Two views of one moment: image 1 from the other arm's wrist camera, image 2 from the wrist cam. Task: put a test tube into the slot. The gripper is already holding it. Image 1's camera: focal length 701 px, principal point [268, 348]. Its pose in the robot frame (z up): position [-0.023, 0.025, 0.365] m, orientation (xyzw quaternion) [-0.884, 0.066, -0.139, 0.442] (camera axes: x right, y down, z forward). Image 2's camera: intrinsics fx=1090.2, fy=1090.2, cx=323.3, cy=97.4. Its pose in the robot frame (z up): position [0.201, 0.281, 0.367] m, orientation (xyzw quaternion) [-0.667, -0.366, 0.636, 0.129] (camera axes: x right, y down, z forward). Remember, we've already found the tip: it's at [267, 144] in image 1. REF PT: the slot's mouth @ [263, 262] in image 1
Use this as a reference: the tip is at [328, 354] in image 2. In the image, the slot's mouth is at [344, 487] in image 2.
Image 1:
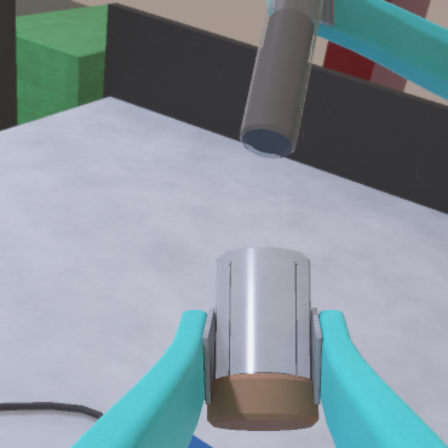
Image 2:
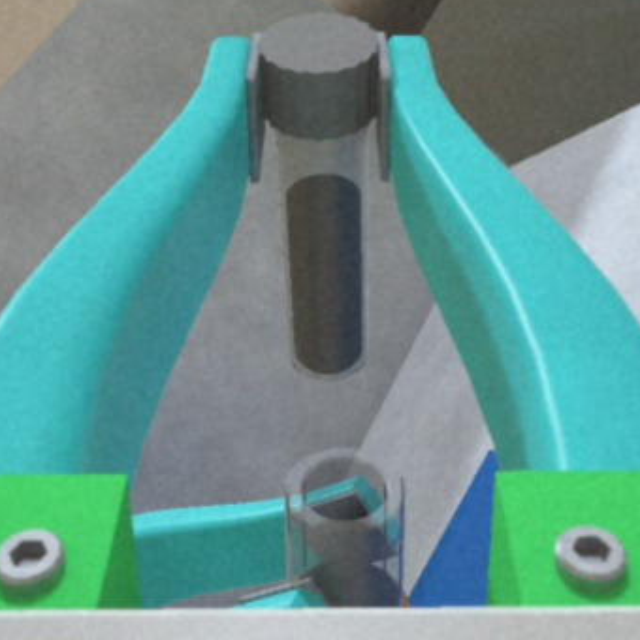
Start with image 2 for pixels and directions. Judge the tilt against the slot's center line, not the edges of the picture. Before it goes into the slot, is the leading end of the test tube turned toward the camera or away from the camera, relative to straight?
away
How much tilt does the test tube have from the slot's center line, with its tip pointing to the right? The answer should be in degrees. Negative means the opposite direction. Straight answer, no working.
1
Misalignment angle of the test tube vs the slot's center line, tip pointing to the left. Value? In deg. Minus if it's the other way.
-1
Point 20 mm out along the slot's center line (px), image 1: [263, 187]
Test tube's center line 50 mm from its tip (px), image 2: [321, 126]
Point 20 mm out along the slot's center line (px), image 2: [344, 401]
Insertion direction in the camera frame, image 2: [0.01, 0.93, 0.38]
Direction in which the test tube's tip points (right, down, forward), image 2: [0.03, 0.84, 0.54]
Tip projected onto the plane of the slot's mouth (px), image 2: [330, 487]
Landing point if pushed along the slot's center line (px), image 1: [267, 258]
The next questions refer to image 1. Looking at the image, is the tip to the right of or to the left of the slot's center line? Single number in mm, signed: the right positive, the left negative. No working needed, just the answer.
1.0
